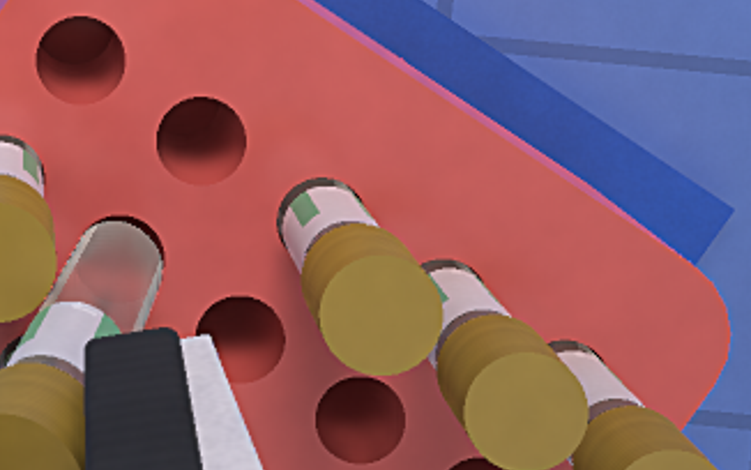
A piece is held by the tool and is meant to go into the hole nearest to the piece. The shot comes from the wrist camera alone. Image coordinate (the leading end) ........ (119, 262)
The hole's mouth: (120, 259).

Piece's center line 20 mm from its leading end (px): (83, 337)
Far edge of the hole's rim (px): (128, 302)
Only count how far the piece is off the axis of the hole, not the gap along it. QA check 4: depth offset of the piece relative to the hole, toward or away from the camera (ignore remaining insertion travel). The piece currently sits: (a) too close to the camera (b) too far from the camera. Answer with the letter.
a
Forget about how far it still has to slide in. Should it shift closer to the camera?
No
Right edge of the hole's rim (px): (164, 251)
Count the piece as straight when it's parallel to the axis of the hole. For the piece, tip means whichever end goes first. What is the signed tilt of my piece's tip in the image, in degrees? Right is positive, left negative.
15°
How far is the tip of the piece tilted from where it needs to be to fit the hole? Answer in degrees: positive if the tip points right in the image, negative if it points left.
+15°
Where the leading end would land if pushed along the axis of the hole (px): (114, 234)
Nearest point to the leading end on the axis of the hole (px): (125, 288)
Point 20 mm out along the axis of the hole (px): (133, 329)
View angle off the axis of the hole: 22°
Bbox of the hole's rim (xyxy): [75, 215, 164, 303]
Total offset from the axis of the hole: 3 mm
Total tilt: 15°
